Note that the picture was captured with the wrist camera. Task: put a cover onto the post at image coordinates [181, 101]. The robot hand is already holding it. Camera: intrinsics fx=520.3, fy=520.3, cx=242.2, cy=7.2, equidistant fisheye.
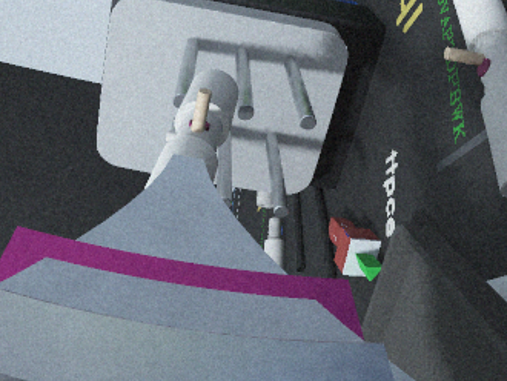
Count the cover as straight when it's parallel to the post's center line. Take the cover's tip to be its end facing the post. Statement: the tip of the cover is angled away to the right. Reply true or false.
true
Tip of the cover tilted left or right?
Right
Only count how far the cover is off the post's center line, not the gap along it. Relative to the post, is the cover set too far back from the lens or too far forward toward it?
Too far forward toward the lens, 6 mm.
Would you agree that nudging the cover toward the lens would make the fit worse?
Yes
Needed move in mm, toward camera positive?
-6 mm
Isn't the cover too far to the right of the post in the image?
Yes
